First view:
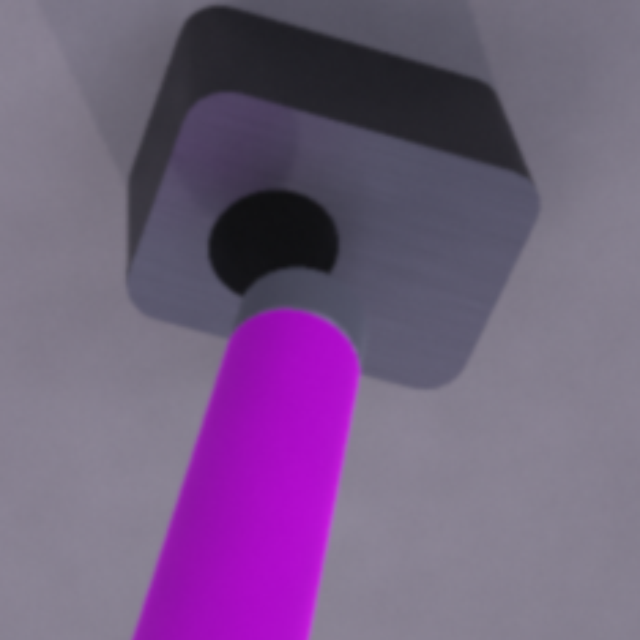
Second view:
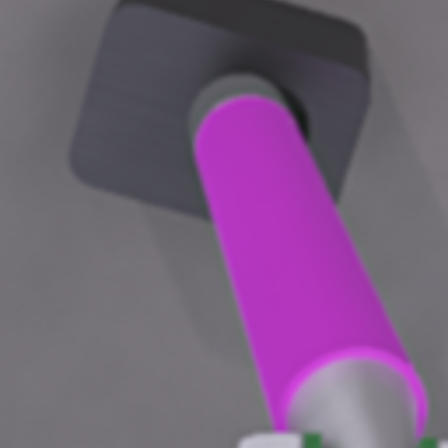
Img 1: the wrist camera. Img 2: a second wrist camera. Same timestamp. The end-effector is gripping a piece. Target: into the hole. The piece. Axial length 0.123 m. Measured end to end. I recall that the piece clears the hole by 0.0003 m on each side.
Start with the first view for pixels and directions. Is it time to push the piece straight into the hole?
No. Tilt the piece's tail end 11° right and 3° to the far side, pivoting on its leading end. Shift the piece 2.6 mm left and 6.1 mm to the near side. Then guide it straight in.
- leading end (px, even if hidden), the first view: [302, 322]
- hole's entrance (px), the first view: [273, 247]
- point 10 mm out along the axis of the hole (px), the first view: [277, 283]
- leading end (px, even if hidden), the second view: [237, 120]
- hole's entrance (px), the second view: [261, 128]
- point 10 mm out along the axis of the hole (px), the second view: [258, 147]
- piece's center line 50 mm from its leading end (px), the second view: [284, 241]
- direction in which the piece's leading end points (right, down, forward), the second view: [-0.19, -0.24, 0.95]
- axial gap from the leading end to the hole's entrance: 11.1 mm
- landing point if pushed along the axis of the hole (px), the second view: [241, 99]
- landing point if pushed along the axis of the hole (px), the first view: [296, 281]
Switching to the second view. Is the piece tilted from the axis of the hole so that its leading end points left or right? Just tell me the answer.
left
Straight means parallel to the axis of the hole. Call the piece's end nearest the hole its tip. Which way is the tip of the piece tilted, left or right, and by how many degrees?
Left, 12 degrees
